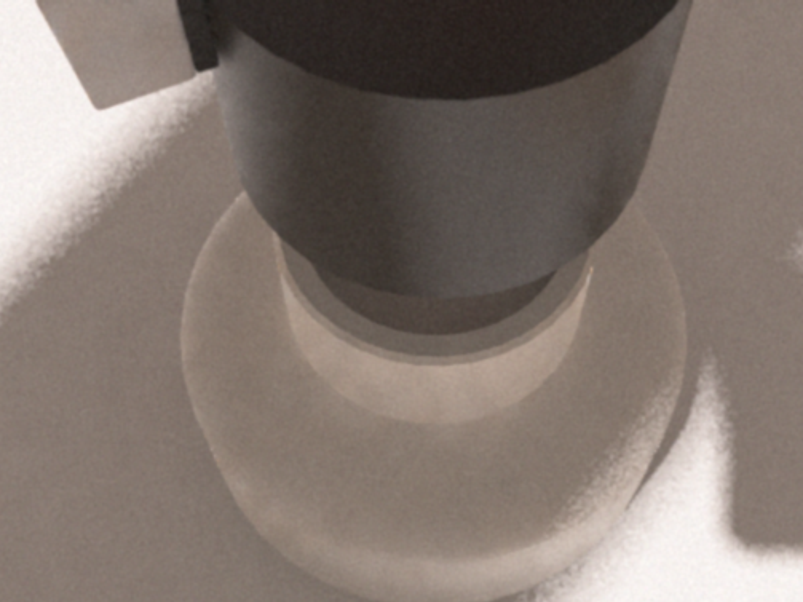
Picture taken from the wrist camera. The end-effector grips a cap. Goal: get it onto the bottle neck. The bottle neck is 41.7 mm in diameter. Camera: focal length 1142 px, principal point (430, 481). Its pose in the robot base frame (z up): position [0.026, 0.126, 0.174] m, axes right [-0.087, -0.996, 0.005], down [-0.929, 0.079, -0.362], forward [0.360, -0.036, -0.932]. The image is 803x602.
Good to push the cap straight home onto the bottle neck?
Yes. It's lined up and straight, so push it straight on.

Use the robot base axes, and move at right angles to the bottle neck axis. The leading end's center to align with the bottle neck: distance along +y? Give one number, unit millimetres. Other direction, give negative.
0

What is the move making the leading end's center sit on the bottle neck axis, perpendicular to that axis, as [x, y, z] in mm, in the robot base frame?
[-0.1, 0.3, 0.0]

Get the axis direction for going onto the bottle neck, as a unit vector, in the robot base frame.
[0.00, 0.00, -1.00]

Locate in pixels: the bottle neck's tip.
(435, 216)

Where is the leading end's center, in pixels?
(439, 116)

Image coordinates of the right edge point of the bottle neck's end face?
(592, 219)

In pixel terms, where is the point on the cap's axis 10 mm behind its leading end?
(440, 52)

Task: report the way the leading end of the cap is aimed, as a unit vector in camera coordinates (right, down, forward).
[-0.01, 0.36, 0.93]

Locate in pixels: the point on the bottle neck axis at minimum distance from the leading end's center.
(437, 117)

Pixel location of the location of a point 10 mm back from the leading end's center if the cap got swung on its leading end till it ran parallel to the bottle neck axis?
(440, 52)

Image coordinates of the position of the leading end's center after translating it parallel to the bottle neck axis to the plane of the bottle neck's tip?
(437, 215)
